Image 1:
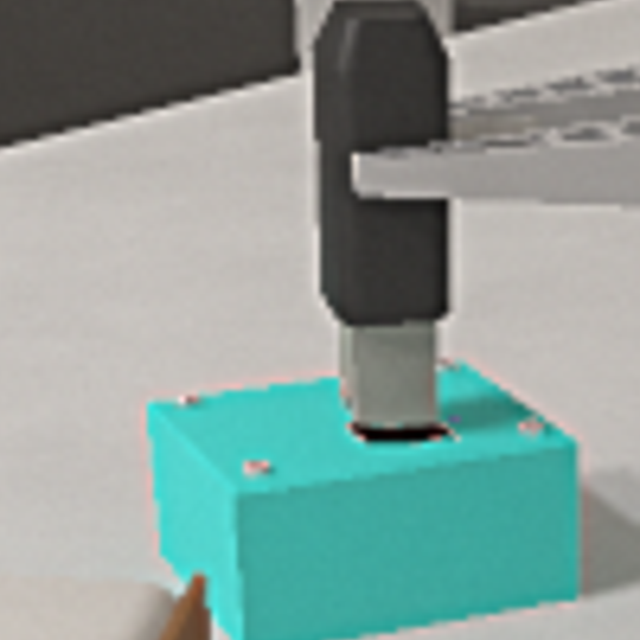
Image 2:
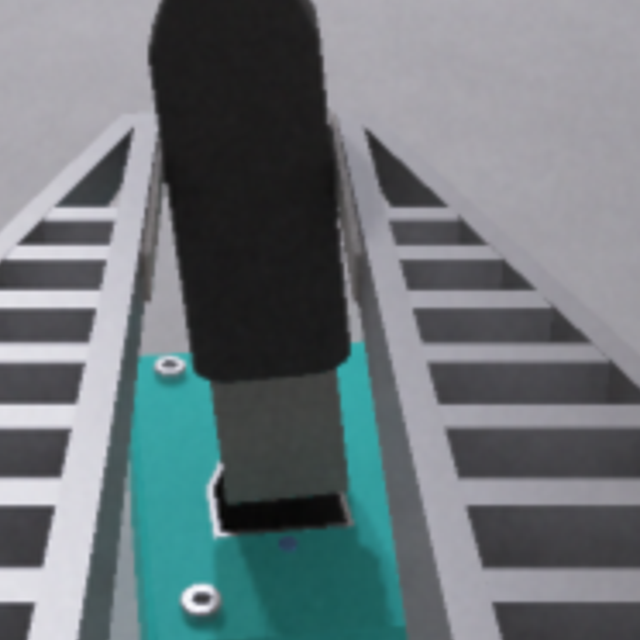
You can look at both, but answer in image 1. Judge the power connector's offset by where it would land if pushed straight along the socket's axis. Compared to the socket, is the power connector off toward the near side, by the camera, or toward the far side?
Toward the far side, 0.9 mm.
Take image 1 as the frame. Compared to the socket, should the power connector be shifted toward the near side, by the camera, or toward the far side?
Toward the near side, 0.9 mm.
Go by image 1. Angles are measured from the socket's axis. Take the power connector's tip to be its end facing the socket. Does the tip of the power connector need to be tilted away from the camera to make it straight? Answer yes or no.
no
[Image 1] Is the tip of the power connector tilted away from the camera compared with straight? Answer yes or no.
yes
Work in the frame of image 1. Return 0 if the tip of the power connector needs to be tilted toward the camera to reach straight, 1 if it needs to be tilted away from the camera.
0
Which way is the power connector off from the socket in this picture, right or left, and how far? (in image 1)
Left, 1.4 mm
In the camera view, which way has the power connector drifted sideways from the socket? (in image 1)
To the left
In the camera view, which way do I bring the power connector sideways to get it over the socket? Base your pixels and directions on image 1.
To the right
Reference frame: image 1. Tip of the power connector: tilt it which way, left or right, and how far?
2° to the right
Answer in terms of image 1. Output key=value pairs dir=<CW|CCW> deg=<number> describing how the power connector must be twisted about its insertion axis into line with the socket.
dir=CCW deg=7
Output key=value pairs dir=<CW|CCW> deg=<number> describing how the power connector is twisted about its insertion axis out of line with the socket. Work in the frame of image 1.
dir=CW deg=7
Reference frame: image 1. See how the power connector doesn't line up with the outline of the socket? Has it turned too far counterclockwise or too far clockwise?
clockwise
